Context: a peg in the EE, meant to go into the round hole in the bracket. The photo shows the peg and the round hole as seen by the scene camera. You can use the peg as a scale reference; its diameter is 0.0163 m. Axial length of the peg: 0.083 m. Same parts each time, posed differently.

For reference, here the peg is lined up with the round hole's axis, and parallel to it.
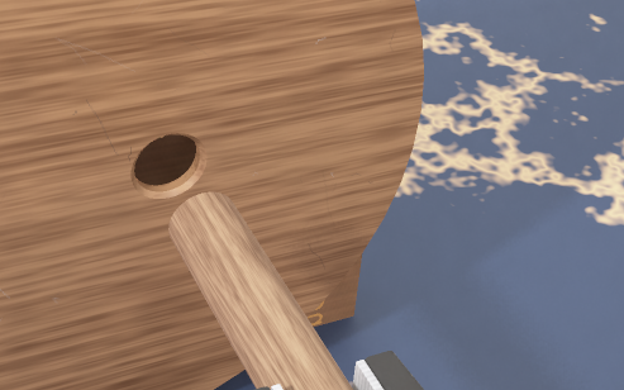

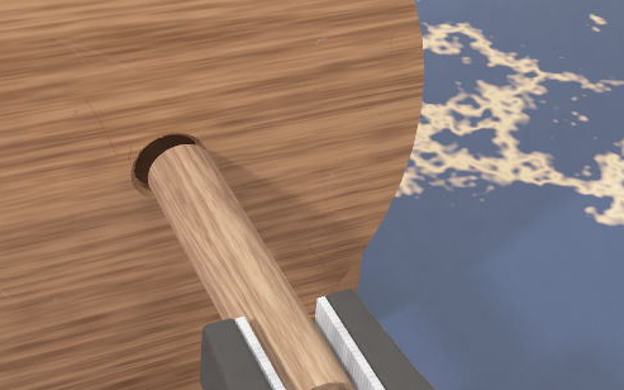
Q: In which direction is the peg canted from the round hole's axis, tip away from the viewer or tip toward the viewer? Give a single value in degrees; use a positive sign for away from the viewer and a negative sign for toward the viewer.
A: 0

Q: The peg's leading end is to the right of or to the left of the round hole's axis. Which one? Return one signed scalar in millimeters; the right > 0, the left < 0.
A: +1.5

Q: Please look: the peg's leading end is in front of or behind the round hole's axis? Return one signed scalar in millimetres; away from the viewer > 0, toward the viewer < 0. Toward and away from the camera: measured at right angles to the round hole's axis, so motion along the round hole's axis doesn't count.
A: +1.9

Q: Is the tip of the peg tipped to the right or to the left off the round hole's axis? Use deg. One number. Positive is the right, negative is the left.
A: +1
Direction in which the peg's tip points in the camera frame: [-0.45, -0.53, 0.72]

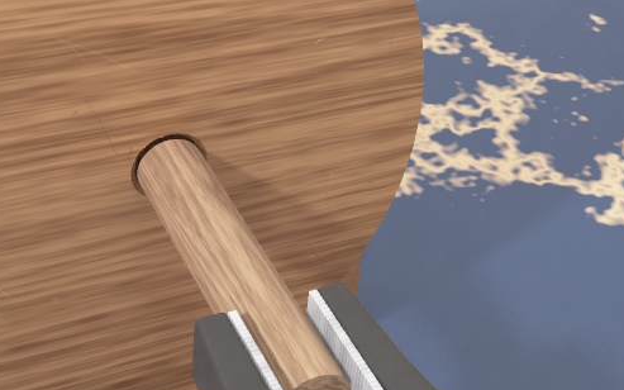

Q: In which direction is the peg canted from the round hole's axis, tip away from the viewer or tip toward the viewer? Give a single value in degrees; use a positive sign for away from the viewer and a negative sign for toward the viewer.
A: 0

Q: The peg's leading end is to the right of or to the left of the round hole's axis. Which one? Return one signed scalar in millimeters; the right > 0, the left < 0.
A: 0.0

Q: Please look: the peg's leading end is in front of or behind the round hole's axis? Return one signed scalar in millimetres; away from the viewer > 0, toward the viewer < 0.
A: +0.1

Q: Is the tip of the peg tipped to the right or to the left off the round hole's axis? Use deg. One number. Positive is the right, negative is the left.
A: 0
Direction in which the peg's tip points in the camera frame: [-0.47, -0.53, 0.71]

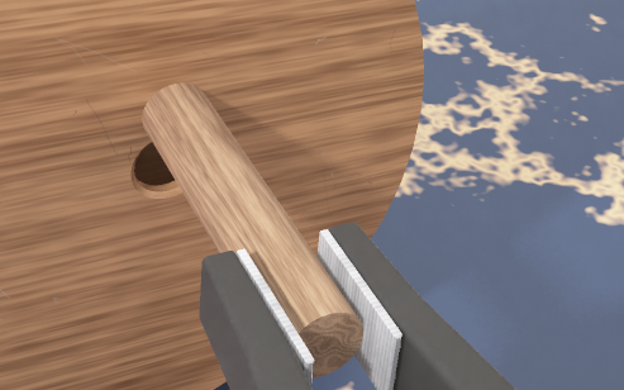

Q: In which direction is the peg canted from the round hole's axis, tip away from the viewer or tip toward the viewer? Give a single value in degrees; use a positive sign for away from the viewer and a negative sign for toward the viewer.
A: 0

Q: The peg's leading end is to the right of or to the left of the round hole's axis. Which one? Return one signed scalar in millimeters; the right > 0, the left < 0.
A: +7.9

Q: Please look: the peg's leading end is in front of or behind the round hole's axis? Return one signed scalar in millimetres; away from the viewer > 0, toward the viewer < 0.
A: -13.6

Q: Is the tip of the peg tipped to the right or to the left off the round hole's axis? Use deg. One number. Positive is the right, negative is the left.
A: 0
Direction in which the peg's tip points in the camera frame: [-0.47, -0.53, 0.71]

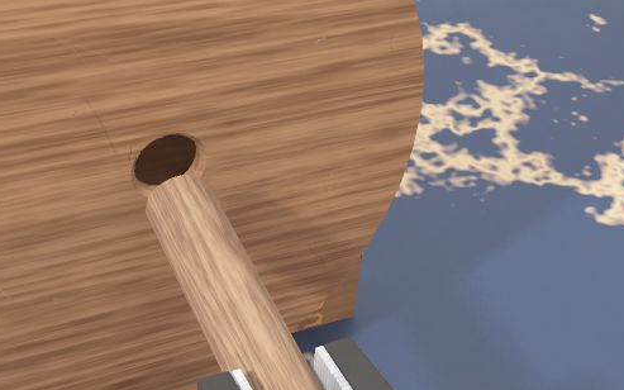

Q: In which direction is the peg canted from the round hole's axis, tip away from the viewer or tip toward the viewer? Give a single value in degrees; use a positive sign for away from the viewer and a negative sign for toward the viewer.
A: -2

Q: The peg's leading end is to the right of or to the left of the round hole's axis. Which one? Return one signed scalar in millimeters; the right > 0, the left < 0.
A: -2.4

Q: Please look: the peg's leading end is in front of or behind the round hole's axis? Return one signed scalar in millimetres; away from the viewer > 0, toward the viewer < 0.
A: +1.1

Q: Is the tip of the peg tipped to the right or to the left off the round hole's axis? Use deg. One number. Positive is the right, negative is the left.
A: +2
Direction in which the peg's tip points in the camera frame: [-0.44, -0.57, 0.69]

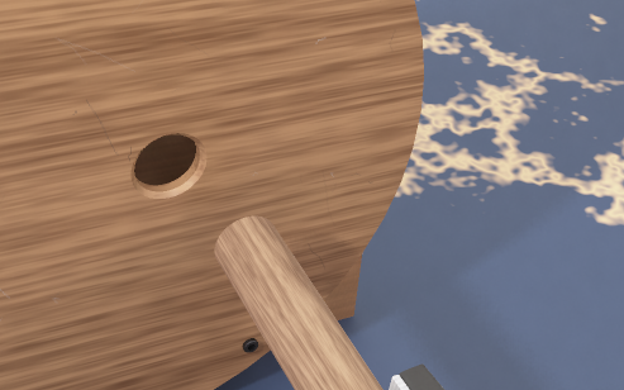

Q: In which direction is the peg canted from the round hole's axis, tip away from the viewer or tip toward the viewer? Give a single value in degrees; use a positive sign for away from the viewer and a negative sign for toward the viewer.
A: 0

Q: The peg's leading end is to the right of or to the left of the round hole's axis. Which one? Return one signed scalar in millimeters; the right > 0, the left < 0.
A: +5.9

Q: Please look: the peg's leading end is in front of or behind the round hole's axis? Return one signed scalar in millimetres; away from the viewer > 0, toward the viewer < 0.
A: +23.2

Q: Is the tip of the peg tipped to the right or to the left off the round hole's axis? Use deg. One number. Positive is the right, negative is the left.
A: 0
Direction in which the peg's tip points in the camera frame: [-0.47, -0.53, 0.71]

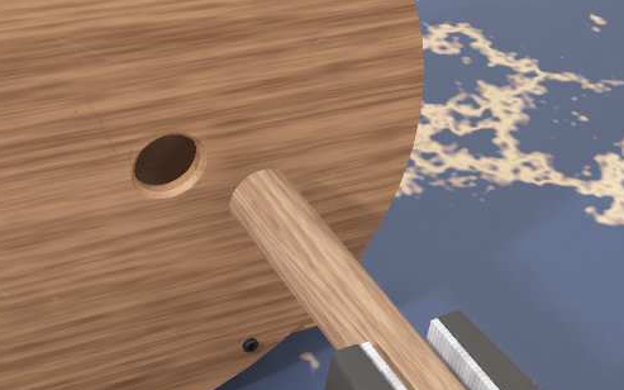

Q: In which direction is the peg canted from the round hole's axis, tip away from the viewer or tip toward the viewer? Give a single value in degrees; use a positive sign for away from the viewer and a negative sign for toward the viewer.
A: -4

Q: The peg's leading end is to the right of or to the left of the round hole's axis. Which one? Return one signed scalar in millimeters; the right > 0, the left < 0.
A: +14.5

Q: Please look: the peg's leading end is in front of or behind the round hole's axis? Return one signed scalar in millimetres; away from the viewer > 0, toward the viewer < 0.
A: +16.0

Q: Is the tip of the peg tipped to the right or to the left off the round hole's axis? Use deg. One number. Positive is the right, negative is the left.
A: -4
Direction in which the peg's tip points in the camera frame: [-0.54, -0.54, 0.65]

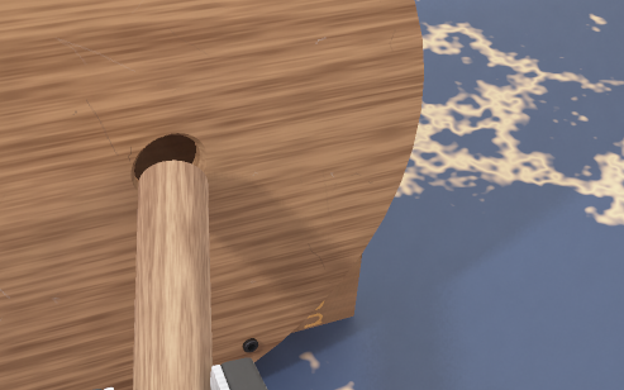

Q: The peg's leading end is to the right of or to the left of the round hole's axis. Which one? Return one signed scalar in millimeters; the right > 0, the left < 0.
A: -1.4

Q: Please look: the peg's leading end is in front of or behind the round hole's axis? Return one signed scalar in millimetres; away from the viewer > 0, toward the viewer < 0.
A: -1.5

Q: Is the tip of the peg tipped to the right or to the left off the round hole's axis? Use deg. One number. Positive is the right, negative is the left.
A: +21
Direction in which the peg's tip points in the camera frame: [-0.12, -0.67, 0.73]
